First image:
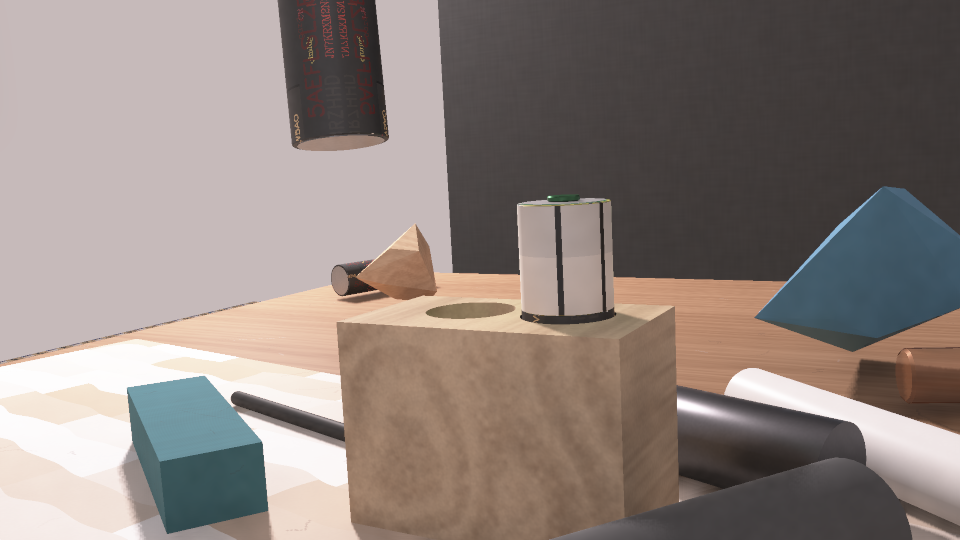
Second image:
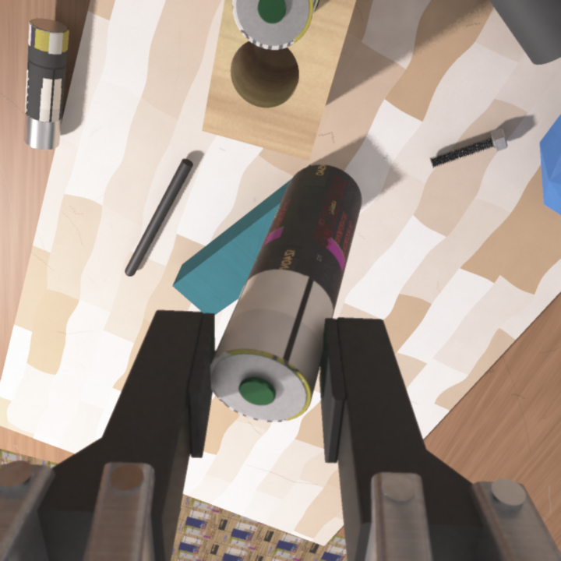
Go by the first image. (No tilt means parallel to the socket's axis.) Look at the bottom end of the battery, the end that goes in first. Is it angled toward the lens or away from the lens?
toward

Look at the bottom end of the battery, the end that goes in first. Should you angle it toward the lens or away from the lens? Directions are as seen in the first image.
away

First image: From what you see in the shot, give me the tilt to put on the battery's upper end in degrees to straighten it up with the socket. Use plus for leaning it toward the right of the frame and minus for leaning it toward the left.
2.2°

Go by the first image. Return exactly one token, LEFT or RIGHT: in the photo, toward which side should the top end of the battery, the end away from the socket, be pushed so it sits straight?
RIGHT

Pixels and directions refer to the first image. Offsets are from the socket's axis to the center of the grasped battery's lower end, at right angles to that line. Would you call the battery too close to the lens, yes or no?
Yes

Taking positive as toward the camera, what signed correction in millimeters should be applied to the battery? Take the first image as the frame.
-14 mm

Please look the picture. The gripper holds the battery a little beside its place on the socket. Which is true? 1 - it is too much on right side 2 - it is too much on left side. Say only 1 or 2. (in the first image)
2

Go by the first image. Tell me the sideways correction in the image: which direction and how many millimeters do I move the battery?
Right, 27 mm

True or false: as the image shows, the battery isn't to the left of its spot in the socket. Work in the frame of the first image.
False
